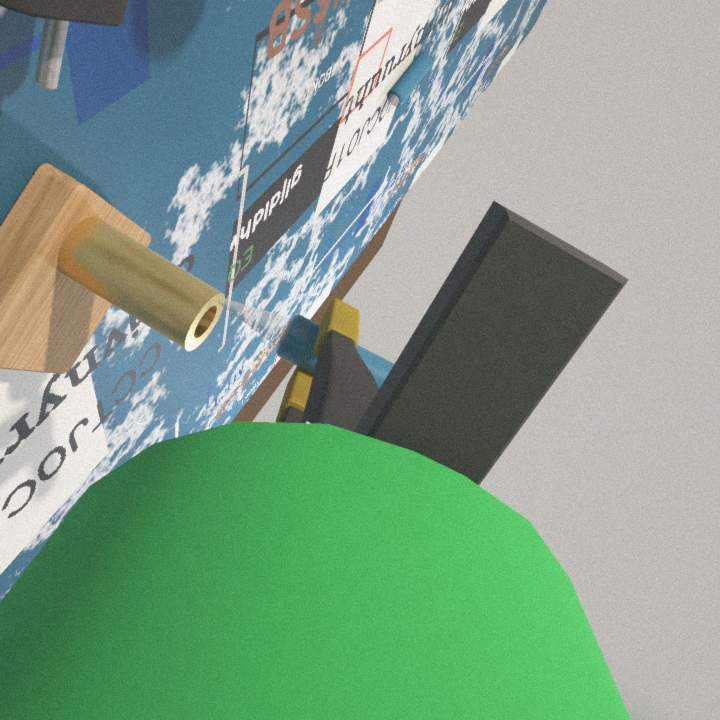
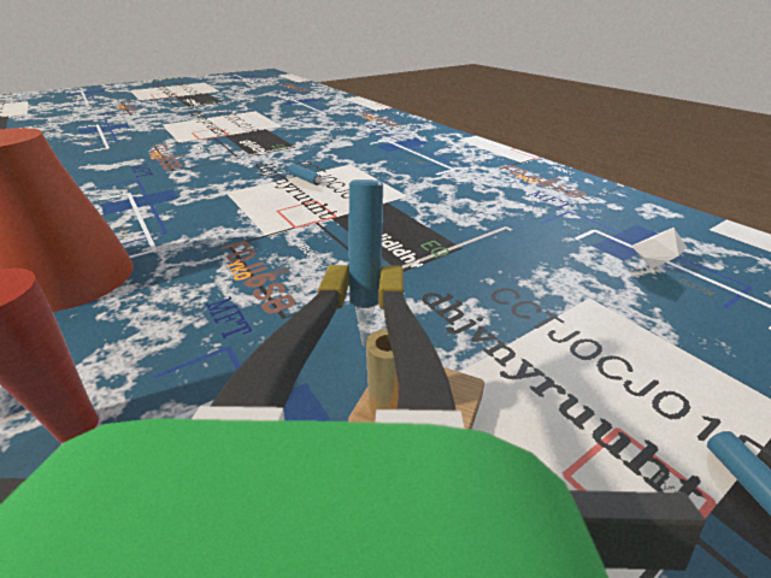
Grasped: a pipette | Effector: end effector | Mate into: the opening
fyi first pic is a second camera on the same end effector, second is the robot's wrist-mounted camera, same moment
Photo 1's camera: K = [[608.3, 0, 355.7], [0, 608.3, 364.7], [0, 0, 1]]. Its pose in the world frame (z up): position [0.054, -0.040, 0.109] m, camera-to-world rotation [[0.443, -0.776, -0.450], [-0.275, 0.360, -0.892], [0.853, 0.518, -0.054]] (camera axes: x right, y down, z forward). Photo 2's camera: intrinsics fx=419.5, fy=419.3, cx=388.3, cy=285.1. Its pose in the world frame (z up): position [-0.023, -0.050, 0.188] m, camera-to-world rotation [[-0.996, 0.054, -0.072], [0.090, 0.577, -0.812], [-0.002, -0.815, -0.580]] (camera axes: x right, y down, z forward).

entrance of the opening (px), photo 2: (387, 342)

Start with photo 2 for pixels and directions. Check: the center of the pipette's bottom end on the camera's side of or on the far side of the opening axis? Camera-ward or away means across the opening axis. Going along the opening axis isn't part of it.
camera's side

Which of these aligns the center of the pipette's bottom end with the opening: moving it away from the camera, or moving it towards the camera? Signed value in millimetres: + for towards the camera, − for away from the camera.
-3.8
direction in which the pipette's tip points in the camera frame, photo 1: [-0.87, -0.45, -0.21]
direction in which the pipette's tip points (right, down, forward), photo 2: [-0.03, 0.94, 0.34]
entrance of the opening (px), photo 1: (205, 322)
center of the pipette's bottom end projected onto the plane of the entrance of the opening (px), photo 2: (364, 349)
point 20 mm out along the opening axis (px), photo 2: (387, 308)
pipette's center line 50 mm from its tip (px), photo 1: (375, 379)
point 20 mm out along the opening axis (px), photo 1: (263, 357)
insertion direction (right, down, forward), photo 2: [0.00, 0.81, 0.58]

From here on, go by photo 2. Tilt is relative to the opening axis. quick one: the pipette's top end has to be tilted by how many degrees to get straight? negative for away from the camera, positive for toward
+16°

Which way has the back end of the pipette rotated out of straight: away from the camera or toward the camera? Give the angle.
Away from the camera, 16°
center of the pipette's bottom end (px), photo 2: (364, 345)

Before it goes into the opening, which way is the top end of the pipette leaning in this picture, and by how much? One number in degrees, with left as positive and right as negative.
-2°

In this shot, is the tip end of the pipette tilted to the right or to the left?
It's tilted to the left.
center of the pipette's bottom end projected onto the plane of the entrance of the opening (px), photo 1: (212, 295)
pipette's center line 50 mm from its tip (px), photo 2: (365, 234)
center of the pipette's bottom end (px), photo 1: (219, 300)

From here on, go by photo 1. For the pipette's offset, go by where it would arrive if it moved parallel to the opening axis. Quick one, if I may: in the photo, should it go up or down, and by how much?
Down, 7.4 mm

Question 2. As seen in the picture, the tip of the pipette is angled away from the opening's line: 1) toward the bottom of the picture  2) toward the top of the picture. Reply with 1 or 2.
1

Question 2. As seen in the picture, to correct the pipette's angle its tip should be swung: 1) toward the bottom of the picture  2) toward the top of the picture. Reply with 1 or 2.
2
